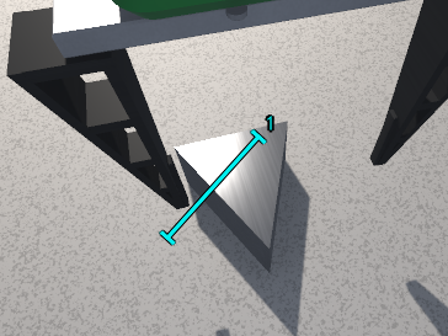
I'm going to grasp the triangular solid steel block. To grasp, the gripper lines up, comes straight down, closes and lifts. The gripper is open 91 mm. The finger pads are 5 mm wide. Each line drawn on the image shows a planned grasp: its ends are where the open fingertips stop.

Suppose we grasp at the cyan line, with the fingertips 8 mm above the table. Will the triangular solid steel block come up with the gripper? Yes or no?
No
